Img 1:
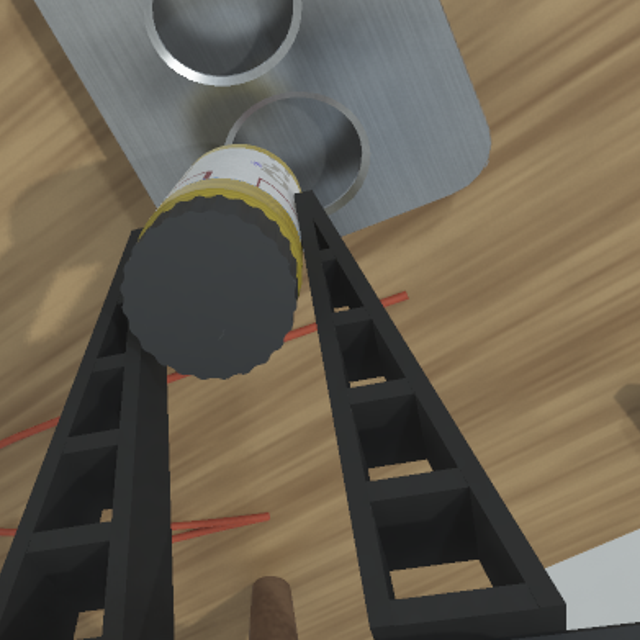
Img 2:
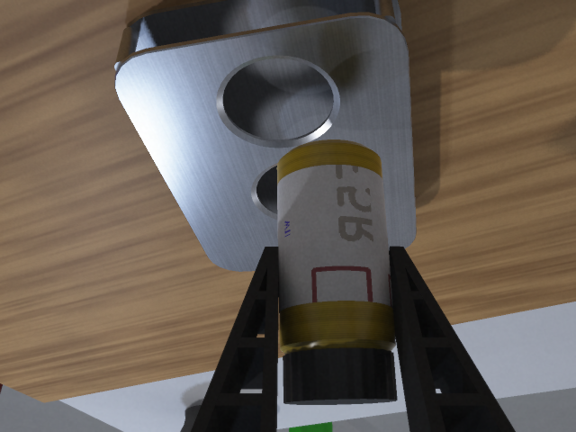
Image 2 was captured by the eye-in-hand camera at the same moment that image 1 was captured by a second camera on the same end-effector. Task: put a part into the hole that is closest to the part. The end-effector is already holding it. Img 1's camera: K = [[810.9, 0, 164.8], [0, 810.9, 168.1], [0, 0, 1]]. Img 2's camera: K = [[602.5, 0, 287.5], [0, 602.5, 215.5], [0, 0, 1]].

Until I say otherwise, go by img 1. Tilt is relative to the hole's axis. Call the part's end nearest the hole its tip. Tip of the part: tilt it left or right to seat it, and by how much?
Left by 3°

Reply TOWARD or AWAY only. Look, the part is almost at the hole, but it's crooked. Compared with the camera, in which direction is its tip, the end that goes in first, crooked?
AWAY

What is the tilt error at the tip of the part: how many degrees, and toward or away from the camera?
16° away from the camera

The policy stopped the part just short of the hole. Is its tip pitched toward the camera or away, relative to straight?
Its tip is pitched away from the camera.

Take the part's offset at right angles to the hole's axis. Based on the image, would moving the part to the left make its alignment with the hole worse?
Yes

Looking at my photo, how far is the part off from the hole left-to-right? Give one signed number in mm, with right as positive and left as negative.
-15.2 mm
